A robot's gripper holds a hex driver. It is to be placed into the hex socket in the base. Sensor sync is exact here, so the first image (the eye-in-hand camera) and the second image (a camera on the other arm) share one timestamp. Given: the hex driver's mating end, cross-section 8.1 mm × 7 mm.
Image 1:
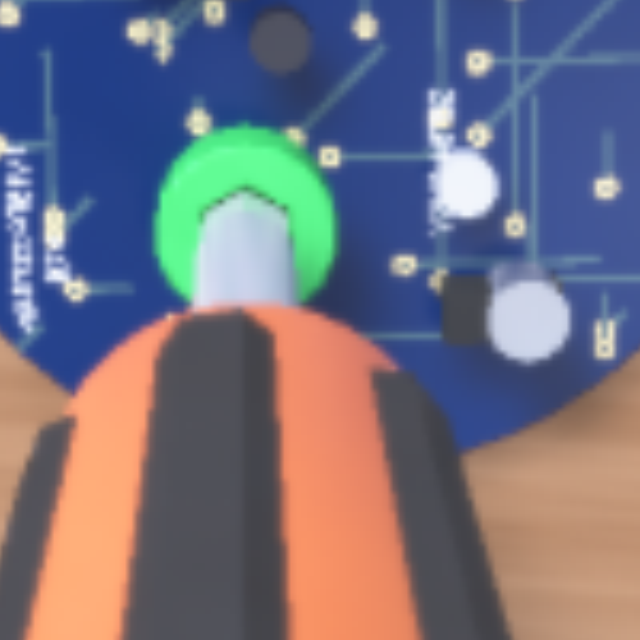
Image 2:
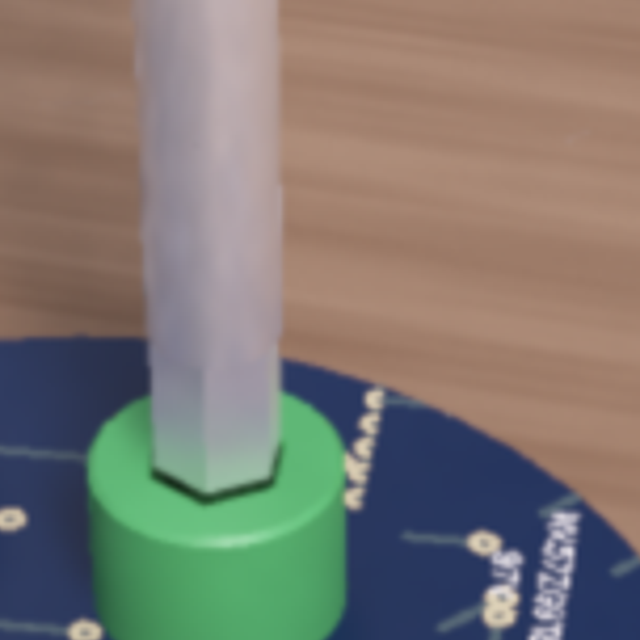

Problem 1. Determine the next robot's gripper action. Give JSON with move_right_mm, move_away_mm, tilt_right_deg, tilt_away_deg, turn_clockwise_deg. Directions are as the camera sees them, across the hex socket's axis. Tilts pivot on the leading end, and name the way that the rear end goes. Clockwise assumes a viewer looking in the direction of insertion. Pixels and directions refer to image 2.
{"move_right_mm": -0.1, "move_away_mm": 0.1, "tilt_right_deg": 0, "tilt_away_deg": 0, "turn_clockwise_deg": 0}
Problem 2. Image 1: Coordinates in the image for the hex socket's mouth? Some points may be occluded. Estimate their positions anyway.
(246, 235)
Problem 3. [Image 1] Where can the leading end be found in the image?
(245, 235)
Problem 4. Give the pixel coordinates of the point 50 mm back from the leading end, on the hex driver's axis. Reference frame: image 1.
(246, 382)
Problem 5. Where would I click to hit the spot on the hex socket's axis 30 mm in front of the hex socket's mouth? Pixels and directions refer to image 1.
(247, 315)
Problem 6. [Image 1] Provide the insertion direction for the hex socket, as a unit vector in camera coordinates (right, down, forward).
[-0.03, -0.25, 0.97]
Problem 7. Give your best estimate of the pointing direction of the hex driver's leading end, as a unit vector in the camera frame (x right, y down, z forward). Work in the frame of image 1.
[-0.03, -0.25, 0.97]
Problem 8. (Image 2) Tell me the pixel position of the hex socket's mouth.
(216, 458)
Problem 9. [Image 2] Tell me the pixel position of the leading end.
(217, 456)
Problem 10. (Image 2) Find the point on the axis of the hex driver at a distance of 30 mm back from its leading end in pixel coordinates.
(206, 45)
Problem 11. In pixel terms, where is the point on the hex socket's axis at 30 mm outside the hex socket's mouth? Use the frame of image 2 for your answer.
(205, 47)
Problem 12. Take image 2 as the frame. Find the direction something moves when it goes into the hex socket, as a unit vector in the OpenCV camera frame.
[0.04, 0.76, 0.65]
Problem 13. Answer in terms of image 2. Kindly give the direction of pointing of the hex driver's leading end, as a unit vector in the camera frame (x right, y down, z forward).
[0.04, 0.76, 0.65]
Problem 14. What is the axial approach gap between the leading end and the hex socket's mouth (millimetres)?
0.2 mm
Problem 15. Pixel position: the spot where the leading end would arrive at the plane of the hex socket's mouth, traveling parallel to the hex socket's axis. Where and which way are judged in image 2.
(217, 458)
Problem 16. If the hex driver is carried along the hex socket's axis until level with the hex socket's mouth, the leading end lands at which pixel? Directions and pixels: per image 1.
(245, 235)
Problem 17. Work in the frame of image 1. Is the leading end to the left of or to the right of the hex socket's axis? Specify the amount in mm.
left, 0.1 mm
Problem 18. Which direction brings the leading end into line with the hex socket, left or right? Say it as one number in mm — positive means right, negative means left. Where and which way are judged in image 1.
0.1
